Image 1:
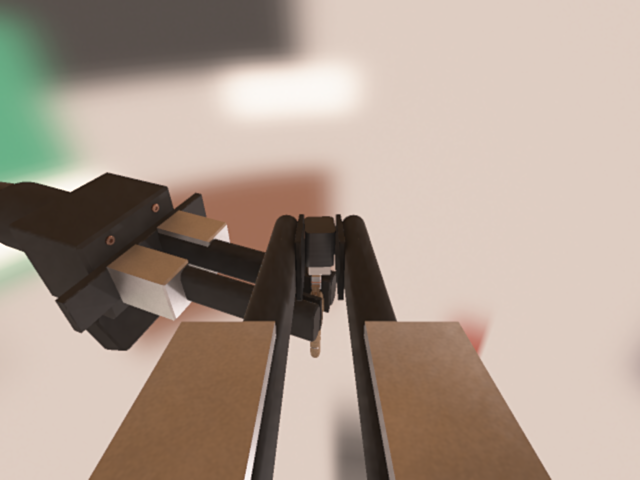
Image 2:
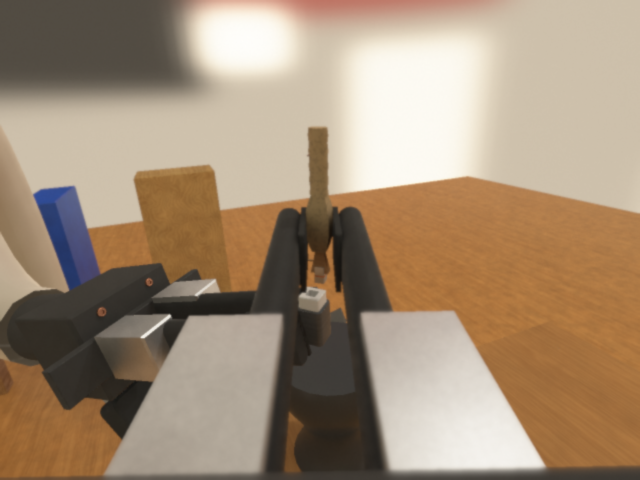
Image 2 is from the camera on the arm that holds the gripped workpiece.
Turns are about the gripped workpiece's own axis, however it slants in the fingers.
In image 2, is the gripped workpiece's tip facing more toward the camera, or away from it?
Away
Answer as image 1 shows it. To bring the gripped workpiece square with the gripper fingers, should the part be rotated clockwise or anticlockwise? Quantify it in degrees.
Clockwise, 18°
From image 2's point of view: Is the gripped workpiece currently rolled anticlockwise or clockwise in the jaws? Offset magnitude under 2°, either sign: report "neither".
Clockwise
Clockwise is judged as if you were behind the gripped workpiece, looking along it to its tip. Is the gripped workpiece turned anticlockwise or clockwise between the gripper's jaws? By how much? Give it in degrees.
Clockwise, 18°
